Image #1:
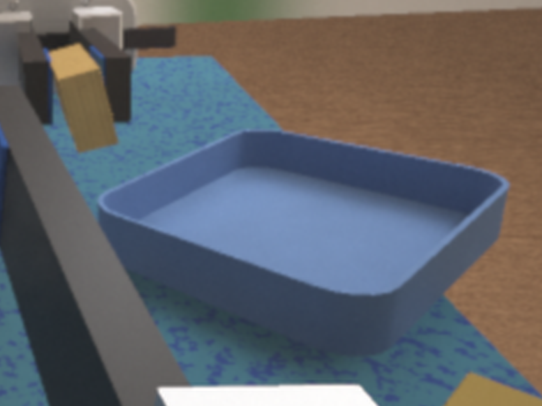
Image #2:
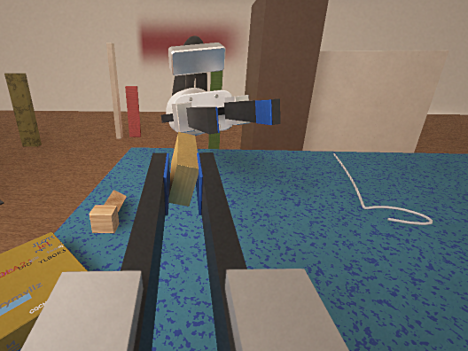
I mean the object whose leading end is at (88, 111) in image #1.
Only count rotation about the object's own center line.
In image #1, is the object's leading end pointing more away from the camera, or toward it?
Toward
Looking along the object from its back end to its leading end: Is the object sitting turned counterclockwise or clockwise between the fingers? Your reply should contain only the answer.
Clockwise
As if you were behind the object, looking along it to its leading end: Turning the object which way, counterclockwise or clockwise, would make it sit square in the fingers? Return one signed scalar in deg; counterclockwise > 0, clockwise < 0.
+13
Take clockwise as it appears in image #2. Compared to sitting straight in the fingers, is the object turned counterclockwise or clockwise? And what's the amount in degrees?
Clockwise, 13°
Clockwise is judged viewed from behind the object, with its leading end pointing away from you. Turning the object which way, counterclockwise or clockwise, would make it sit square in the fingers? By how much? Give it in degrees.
Counterclockwise, 13°
